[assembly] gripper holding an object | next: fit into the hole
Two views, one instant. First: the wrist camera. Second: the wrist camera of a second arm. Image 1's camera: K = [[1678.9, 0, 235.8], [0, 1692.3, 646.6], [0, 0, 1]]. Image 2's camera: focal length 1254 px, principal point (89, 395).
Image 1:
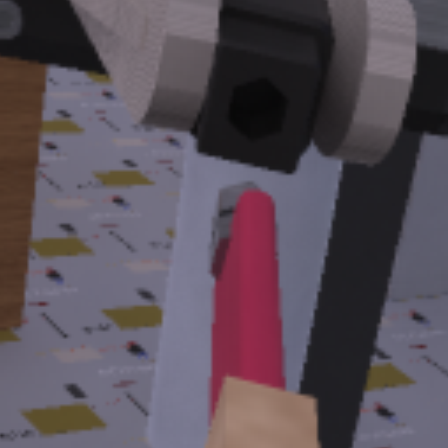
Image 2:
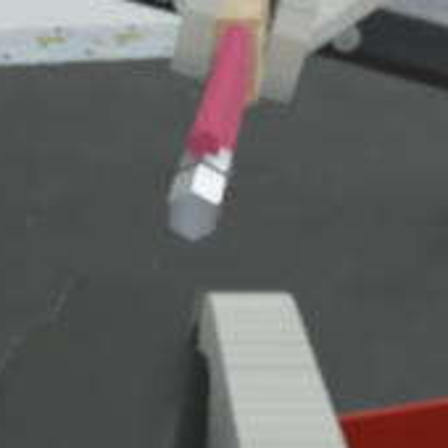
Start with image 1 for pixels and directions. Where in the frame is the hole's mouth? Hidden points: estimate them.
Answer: (257, 109)
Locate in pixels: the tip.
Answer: (243, 210)
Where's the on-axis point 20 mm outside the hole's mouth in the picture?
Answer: (257, 179)
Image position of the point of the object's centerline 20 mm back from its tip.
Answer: (244, 310)
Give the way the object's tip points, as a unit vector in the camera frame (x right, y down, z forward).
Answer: [0.00, -0.53, 0.85]
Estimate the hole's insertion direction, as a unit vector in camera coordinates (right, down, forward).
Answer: [0.01, -0.53, 0.85]
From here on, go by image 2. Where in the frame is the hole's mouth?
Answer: (136, 344)
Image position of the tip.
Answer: (193, 215)
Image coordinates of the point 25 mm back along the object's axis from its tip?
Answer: (221, 114)
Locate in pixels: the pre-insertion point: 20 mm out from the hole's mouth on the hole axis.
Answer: (176, 222)
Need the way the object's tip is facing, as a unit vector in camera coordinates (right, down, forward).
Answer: [-0.18, 0.52, -0.83]
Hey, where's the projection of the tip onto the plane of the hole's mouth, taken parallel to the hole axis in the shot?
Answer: (147, 361)
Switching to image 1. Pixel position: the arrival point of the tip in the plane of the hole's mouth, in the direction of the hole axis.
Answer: (245, 121)
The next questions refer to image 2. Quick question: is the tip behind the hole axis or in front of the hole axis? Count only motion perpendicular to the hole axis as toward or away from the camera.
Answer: Behind
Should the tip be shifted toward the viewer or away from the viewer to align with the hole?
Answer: Toward
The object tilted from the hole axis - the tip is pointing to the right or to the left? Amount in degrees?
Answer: 1° right
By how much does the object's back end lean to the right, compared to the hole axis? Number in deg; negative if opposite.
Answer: -1
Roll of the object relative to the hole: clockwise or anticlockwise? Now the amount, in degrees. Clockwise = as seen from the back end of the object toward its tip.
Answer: 2° clockwise
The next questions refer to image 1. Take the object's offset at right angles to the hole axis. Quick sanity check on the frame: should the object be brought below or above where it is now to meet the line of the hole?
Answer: Above
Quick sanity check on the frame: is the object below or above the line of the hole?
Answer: Below
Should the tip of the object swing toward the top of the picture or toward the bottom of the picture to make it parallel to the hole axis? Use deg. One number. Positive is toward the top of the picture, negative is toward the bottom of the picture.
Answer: 0
